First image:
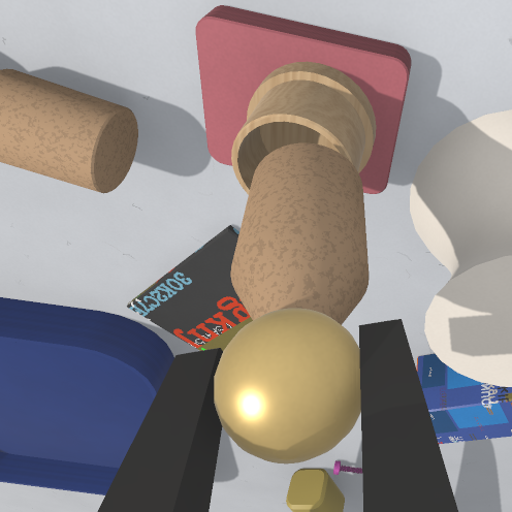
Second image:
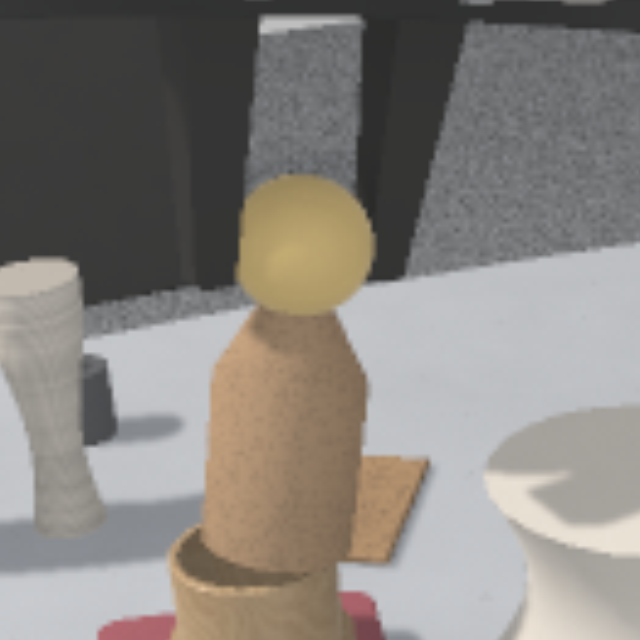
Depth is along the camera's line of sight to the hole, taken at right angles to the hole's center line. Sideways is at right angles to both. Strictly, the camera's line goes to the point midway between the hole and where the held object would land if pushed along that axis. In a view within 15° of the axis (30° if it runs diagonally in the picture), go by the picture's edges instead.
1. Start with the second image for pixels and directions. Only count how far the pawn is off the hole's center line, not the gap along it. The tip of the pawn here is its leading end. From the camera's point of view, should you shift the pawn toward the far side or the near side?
The far side
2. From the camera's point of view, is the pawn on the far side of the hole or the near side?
The near side
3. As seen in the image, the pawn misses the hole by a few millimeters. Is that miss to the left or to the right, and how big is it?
To the right, 4 mm
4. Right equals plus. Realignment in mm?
-4 mm
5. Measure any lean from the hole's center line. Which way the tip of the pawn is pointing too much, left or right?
It points too much to the left.
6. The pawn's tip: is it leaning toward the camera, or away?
toward
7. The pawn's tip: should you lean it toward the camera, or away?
away
